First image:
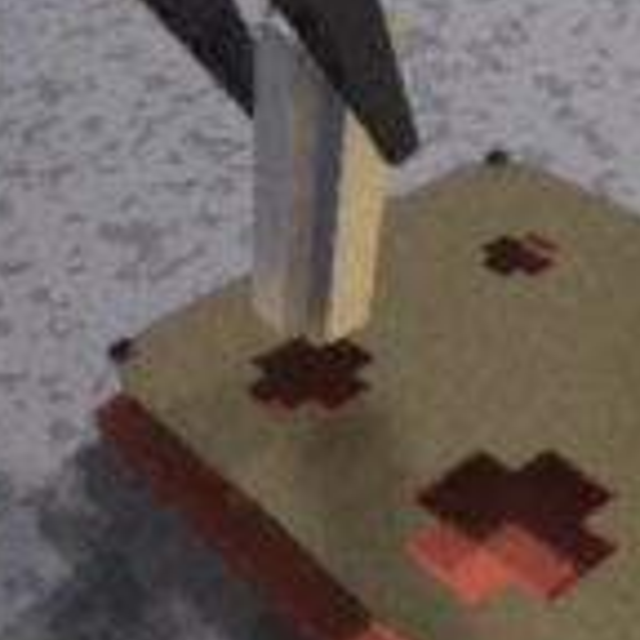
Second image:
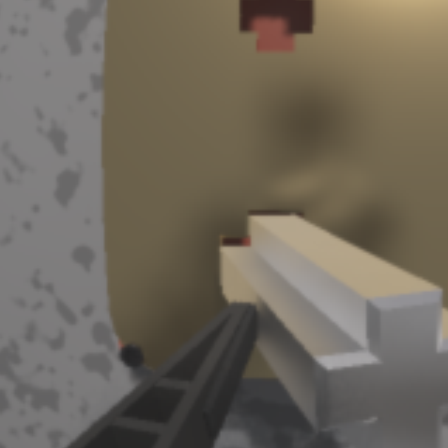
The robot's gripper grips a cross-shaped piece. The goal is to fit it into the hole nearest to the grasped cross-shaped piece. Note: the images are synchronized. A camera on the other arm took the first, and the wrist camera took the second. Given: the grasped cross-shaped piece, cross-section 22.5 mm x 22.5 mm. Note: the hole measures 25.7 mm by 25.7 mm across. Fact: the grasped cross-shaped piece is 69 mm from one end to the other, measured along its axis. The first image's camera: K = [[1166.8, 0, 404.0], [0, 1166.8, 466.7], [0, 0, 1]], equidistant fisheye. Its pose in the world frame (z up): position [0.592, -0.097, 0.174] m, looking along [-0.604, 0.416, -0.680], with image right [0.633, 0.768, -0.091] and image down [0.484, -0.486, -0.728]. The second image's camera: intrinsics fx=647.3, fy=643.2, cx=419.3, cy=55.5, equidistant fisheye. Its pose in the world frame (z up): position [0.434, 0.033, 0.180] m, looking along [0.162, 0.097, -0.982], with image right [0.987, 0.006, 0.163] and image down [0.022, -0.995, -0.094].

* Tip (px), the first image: (312, 301)
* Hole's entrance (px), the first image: (310, 372)
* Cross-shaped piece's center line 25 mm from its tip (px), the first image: (318, 210)
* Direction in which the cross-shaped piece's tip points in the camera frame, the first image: [-0.10, 0.56, 0.82]
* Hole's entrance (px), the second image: (276, 264)
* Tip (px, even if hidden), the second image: (272, 265)
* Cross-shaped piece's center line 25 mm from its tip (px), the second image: (304, 295)
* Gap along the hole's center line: 16.4 mm
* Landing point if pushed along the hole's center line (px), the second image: (276, 250)
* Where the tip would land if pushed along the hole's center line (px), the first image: (323, 365)
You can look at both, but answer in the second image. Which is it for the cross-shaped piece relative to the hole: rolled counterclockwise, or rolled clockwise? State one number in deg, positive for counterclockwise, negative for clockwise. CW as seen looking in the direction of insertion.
0
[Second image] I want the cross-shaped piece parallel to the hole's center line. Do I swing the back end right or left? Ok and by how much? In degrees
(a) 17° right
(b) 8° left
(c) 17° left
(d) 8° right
c
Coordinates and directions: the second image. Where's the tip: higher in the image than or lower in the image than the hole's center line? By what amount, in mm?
Higher, 3.5 mm
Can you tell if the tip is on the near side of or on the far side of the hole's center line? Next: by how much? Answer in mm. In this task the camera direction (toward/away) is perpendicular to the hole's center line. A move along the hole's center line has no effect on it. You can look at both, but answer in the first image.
Far side, 1.7 mm
